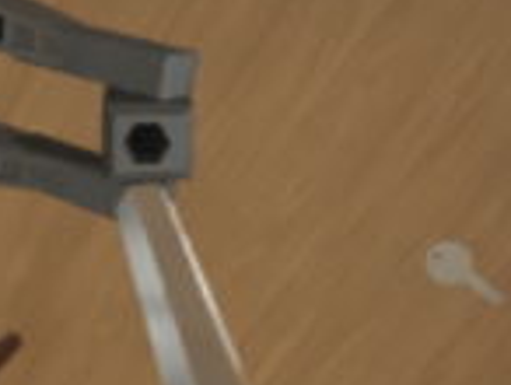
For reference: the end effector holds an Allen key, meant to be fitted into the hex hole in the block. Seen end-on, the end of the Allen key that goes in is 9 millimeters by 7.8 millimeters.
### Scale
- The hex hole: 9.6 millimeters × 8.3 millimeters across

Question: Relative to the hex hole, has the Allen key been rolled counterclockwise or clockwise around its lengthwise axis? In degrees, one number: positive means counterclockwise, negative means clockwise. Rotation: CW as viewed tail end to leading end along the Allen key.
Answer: 1
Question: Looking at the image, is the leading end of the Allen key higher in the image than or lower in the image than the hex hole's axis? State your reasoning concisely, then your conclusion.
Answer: Leading end at (143, 205), hex hole at (146, 143)
Gap along the axis ≈ 30.3 mm
Pushed straight in, it lands at (139, 164)
Its miss has a component of 20.5 px down in the image
Scale that way ≈ 5.04 px/mm
Offset = 20.5 / 5.04 = 4.1 mm
=> lower
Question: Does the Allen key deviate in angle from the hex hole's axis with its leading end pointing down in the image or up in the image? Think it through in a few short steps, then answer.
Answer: Leading end at (143, 205)
30 mm back along its center line: (178, 305)
If it were straight, that would be at (150, 271)
The difference has a component of 36.8 px down in the image
At about 7.53 px/mm, that's 36.8 / 7.53 = 4.9 mm
Its tail end leans asin(4.9 / 30) = 9° that way, so its leading end points up in the image
=> up
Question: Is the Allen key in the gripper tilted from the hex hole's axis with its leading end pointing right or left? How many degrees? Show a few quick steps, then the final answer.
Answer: Leading end at (143, 205)
30 mm back along its center line: (178, 305)
If it were straight, that would be at (150, 271)
The difference has a component of 27.8 px right
At about 8.09 px/mm, that's 27.8 / 8.09 = 3.4 mm
Its tail end leans asin(3.4 / 30) = 7° that way, so its leading end points left
=> 7° left
